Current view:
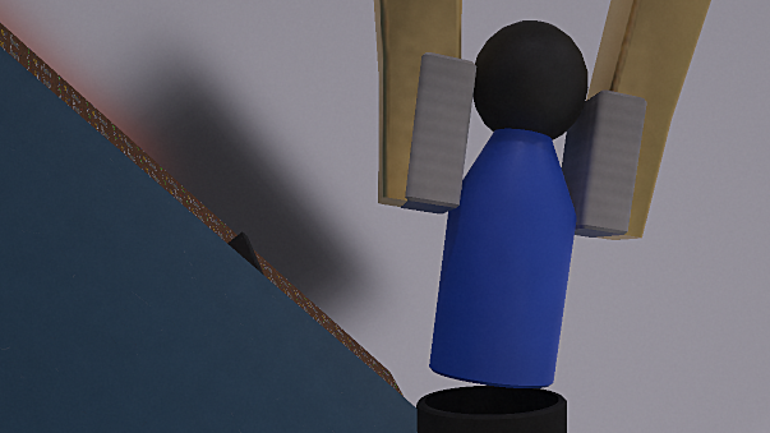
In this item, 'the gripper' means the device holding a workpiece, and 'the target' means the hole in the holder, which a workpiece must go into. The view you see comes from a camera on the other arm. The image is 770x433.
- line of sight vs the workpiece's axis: 81.9°
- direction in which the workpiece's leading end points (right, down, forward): [-0.13, 0.99, 0.09]
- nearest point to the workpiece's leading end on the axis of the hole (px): (491, 376)

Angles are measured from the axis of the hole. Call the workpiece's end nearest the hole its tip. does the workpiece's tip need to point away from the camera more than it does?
yes
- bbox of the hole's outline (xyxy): [424, 386, 558, 414]
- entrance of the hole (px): (491, 399)

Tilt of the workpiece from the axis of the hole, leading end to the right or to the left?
left

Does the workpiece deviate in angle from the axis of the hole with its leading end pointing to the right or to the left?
left
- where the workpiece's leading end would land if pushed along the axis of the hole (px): (491, 398)
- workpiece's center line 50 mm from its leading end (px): (534, 51)
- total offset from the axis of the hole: 0.1 mm
